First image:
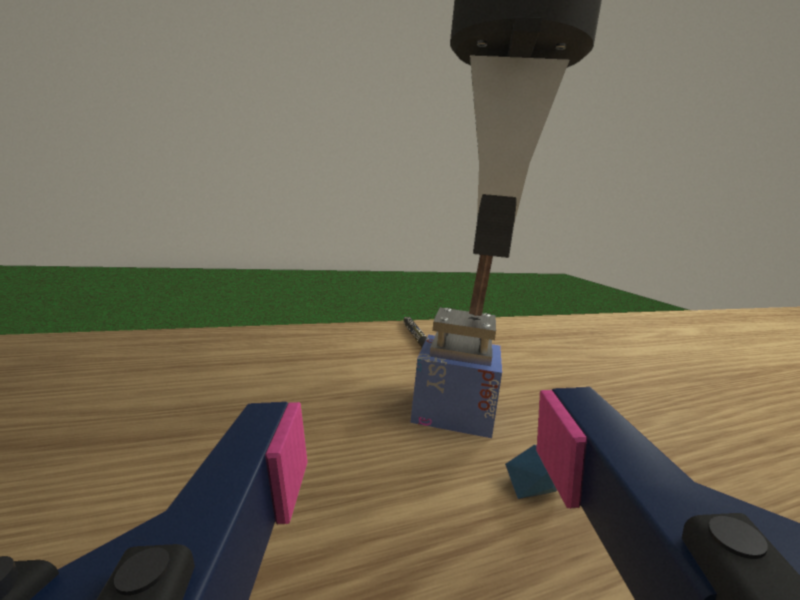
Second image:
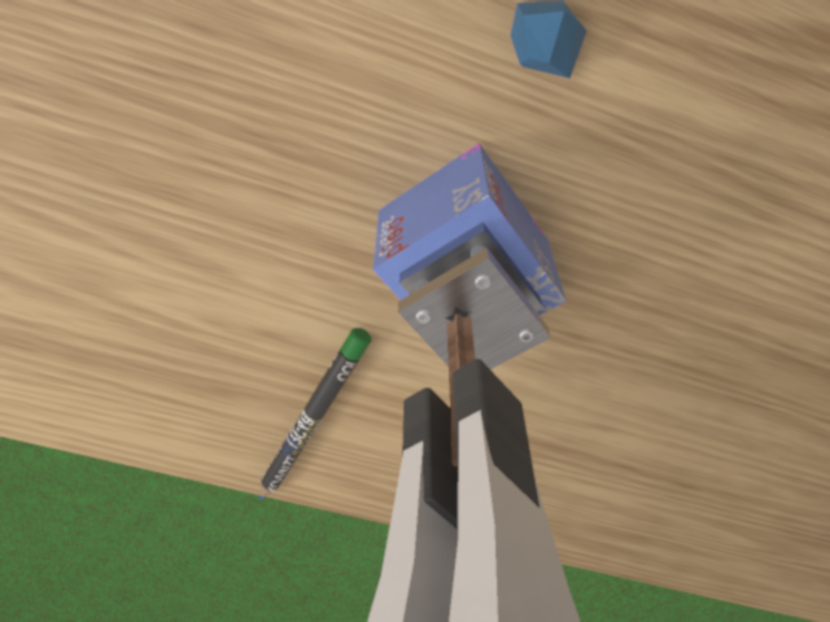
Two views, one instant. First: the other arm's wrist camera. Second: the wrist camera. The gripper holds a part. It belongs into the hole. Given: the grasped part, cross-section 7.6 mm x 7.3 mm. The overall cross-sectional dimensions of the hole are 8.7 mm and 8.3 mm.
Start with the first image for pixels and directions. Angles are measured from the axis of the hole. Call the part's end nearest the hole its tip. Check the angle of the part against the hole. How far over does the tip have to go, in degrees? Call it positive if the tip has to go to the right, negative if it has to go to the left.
+3°
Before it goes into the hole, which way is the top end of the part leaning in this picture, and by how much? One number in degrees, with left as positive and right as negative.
-3°
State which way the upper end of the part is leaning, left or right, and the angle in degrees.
Right, 3 degrees
